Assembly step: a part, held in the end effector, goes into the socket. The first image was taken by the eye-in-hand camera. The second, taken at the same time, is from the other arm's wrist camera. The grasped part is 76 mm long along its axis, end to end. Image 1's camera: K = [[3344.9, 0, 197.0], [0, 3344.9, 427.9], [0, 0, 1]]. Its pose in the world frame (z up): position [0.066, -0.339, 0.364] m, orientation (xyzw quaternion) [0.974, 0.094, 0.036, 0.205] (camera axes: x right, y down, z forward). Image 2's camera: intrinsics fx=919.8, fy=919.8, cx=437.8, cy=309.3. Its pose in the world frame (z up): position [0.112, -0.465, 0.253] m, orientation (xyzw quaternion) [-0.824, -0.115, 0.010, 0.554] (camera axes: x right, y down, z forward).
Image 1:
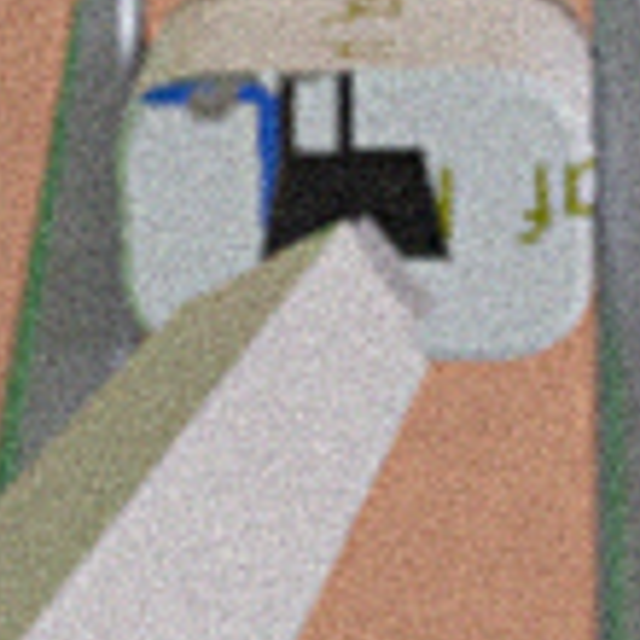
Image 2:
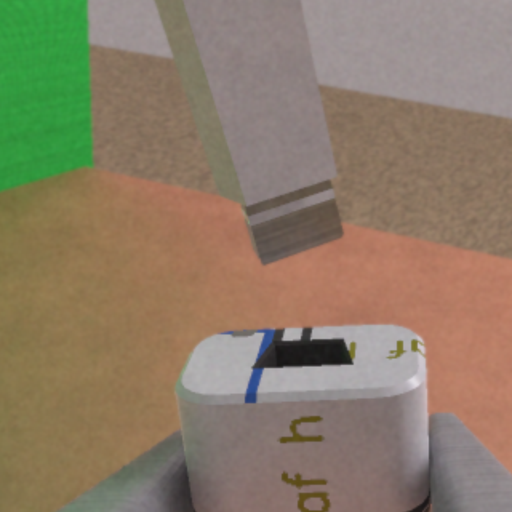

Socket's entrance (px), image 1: (353, 205)
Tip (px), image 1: (335, 288)
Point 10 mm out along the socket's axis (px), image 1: (339, 283)
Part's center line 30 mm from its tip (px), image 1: (141, 566)
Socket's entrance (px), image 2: (305, 352)
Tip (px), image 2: (294, 247)
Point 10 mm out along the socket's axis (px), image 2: (296, 252)
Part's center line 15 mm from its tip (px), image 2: (248, 79)
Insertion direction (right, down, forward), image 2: [0.03, 0.92, 0.39]
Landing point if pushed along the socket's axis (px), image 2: (303, 353)
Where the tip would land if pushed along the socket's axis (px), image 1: (350, 205)
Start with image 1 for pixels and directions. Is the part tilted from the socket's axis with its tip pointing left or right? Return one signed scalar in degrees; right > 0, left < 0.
10.0
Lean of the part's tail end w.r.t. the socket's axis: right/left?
Left
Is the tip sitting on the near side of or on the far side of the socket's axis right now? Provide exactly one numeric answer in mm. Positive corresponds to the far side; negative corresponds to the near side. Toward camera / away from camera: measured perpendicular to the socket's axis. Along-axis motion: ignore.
0.1
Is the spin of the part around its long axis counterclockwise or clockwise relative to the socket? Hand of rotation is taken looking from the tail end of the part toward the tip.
Counterclockwise
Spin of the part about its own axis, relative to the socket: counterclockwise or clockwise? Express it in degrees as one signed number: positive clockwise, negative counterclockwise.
-29.0
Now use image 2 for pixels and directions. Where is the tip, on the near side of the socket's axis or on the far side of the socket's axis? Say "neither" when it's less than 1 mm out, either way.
neither
